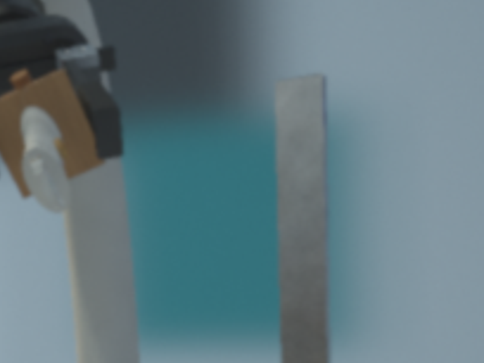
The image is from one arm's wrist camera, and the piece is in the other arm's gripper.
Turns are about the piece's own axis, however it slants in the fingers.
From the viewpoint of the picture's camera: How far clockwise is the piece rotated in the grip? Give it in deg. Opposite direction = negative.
-17
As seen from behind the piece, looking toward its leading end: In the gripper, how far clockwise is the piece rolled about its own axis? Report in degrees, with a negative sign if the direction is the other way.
17
